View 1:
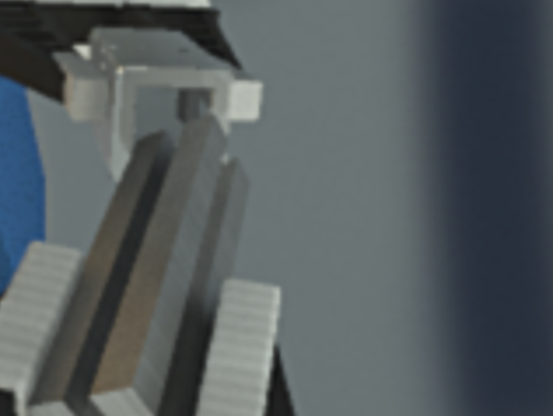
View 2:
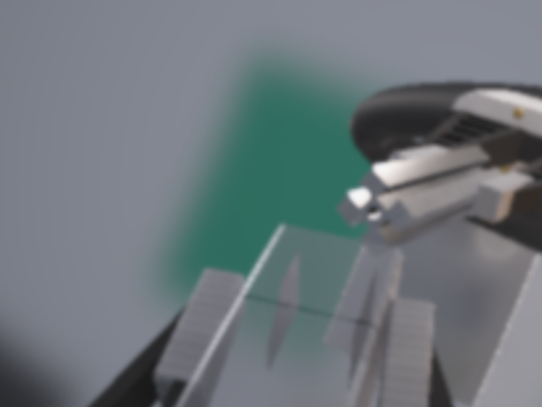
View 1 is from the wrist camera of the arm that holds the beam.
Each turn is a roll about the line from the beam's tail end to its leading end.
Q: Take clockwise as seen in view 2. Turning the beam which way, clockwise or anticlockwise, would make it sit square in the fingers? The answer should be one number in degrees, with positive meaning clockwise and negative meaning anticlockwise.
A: -31
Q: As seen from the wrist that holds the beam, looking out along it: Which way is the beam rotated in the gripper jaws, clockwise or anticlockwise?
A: Anticlockwise
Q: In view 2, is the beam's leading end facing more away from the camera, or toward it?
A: Toward
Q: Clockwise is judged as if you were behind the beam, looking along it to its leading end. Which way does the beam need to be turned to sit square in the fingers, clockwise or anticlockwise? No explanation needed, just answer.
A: Clockwise
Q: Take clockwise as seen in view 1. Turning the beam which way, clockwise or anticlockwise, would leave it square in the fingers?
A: Clockwise
